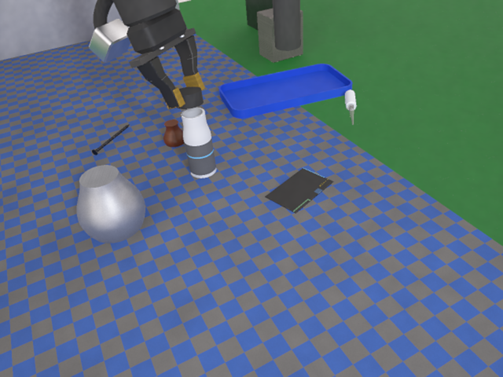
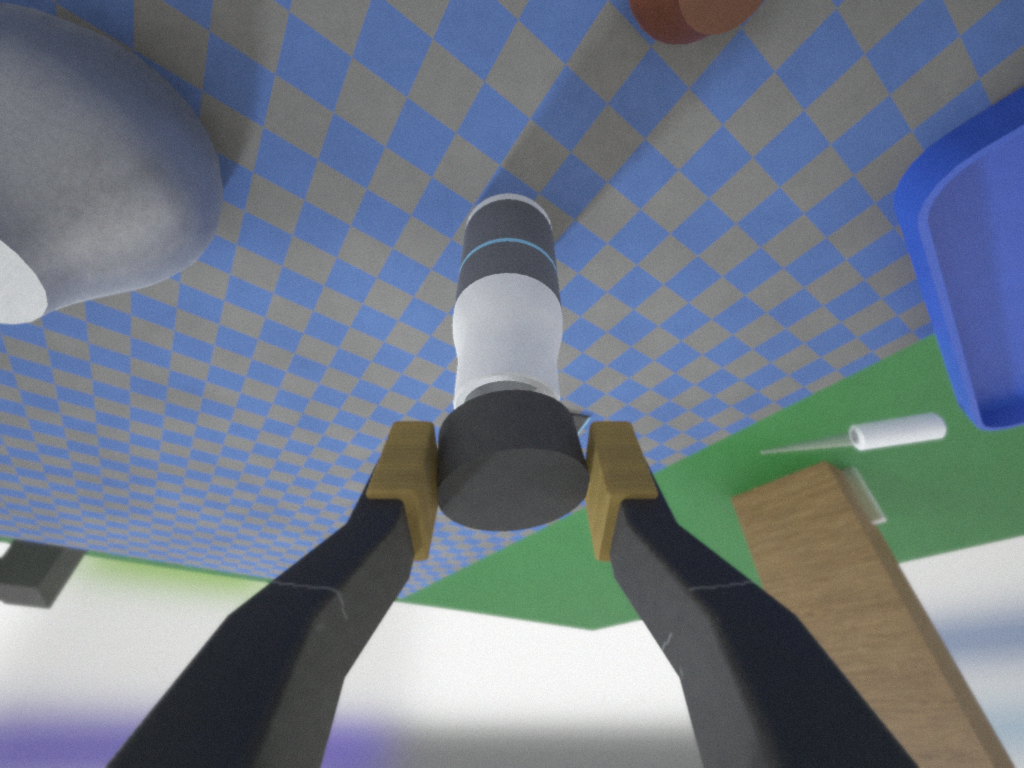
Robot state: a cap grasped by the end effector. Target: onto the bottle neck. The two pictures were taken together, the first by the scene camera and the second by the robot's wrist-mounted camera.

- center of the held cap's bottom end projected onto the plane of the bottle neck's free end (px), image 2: (507, 402)
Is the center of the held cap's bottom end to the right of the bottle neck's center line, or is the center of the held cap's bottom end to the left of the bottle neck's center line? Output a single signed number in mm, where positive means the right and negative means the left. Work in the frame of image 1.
-2
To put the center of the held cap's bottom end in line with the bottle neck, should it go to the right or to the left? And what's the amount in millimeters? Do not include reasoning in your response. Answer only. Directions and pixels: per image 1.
2 mm right
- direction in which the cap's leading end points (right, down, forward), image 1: [0.10, 0.86, 0.50]
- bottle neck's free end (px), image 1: (192, 112)
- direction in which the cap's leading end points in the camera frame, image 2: [-0.11, -0.70, 0.71]
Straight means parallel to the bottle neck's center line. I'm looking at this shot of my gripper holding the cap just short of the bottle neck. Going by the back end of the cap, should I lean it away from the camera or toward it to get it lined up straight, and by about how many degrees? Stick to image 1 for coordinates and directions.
Toward the camera, 8°
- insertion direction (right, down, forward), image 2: [0.00, -0.76, 0.65]
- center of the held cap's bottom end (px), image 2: (507, 436)
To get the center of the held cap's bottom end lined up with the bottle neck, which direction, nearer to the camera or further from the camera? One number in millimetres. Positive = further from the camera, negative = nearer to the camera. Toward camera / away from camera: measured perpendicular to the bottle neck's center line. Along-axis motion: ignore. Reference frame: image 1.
-2
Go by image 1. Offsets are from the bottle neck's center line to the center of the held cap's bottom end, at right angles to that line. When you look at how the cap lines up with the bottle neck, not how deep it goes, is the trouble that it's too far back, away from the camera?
Yes
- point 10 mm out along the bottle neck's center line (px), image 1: (191, 104)
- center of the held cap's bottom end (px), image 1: (189, 104)
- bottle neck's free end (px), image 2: (507, 409)
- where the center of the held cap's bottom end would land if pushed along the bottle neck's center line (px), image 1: (191, 112)
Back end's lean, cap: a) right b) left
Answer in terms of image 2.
a
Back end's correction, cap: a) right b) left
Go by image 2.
b
